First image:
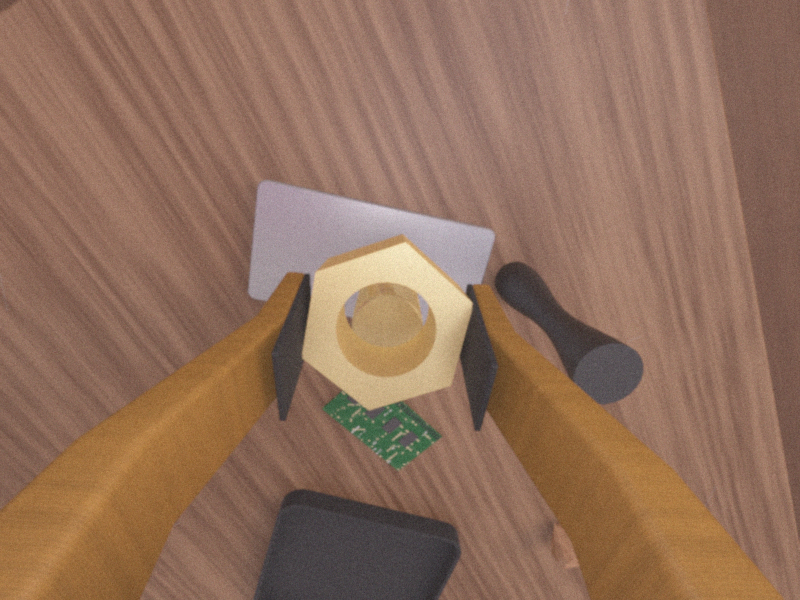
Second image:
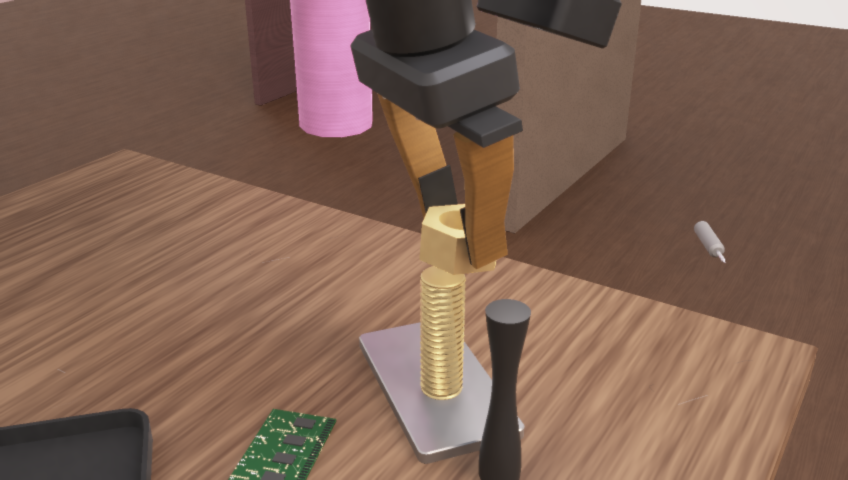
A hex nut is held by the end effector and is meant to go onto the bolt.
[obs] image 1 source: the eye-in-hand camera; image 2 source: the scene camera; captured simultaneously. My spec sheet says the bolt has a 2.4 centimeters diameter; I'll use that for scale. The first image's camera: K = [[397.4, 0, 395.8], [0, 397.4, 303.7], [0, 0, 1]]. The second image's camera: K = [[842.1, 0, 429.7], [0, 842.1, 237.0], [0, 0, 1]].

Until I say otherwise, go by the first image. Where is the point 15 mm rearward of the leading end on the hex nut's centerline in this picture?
[386, 324]
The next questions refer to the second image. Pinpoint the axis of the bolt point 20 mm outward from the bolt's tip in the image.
[443, 240]
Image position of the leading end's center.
[459, 256]
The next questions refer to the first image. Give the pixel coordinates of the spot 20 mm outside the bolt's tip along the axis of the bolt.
[386, 358]
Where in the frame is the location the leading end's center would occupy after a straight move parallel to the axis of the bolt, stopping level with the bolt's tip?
[386, 298]
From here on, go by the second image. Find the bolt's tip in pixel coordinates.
[442, 275]
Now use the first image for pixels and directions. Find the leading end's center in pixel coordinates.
[386, 308]
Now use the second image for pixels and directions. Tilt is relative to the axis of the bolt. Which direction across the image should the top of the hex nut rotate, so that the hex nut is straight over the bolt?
Left
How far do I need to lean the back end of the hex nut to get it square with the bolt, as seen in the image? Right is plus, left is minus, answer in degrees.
-4°
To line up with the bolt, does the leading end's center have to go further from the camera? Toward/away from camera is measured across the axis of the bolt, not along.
No
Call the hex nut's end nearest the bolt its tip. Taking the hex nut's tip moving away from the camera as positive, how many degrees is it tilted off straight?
-2°
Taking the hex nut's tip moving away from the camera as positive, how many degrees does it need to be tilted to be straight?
2°
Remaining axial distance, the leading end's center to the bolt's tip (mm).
8.2 mm
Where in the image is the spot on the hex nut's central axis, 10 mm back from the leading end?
[461, 238]
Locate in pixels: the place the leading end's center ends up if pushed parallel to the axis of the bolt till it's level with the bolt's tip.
[459, 269]
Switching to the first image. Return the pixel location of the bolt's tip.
[387, 328]
